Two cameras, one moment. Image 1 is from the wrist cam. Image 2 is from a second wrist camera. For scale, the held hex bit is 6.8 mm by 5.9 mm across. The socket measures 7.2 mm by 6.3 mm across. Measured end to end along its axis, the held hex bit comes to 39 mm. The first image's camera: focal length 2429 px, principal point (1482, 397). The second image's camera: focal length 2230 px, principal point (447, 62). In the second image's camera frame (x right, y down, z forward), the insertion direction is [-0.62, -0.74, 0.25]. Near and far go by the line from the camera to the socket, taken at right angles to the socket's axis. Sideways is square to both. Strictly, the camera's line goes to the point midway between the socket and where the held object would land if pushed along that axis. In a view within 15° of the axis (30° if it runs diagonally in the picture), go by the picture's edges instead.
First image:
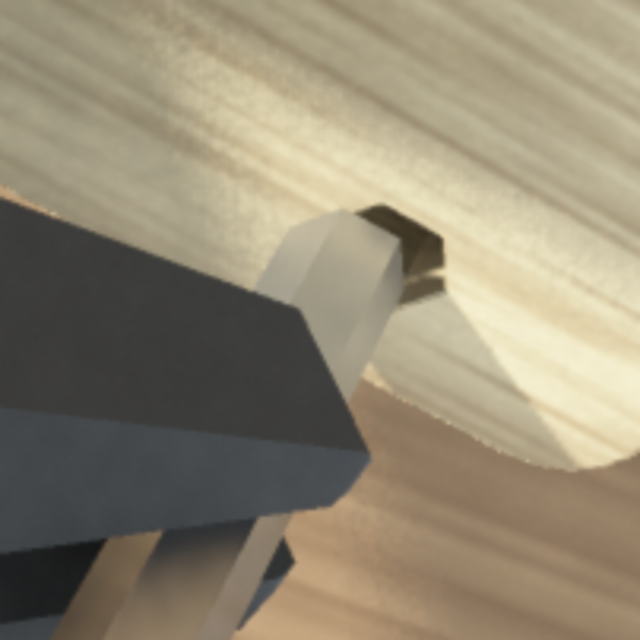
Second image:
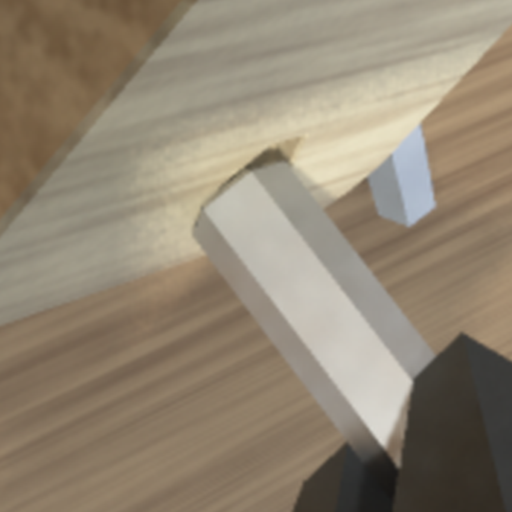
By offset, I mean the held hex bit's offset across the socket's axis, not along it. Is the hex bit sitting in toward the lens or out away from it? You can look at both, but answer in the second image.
in

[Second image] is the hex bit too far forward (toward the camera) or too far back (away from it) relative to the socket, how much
too far forward, 1.0 mm

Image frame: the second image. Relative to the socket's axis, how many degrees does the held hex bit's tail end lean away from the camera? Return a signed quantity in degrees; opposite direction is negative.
1

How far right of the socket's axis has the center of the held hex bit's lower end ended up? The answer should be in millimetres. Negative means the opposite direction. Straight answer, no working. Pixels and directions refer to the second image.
-1.6

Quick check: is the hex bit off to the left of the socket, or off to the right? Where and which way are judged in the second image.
It's off to the left.

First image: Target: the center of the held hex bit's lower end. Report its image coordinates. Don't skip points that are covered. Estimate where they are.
(349, 254)

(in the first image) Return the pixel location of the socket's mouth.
(386, 258)

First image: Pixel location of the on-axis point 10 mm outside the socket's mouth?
(335, 358)

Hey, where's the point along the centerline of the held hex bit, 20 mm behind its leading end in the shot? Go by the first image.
(233, 472)

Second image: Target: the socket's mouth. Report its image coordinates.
(256, 175)

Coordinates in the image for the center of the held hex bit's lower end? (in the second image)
(234, 192)

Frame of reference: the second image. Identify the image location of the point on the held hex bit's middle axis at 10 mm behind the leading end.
(338, 329)

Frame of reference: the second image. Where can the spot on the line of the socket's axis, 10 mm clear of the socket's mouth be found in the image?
(363, 309)

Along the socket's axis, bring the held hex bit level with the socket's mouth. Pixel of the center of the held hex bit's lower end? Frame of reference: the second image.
(232, 189)

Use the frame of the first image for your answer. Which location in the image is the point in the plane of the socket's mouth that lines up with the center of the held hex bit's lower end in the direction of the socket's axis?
(350, 252)
